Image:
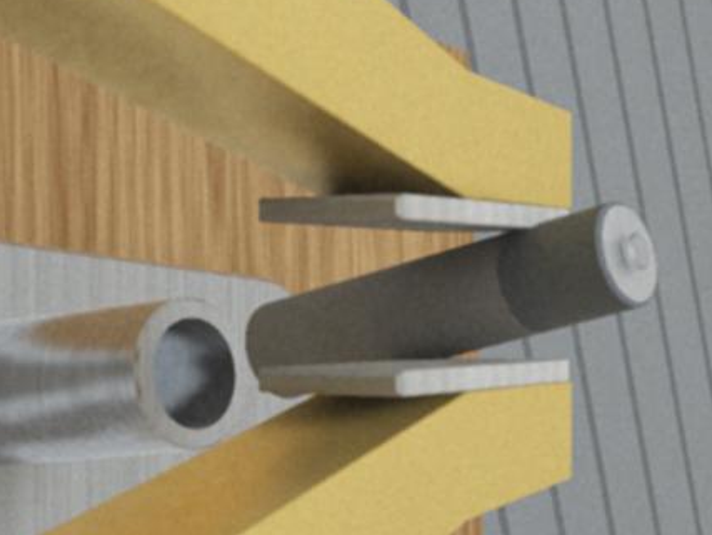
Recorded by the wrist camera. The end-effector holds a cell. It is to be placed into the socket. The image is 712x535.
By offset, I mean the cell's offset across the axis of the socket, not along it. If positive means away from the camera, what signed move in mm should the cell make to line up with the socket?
+7.0 mm
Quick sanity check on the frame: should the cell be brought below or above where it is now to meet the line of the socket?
Below
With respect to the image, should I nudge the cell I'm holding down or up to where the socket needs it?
down
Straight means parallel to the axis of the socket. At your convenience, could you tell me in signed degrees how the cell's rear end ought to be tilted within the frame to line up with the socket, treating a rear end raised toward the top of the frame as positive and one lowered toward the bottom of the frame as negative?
-7°
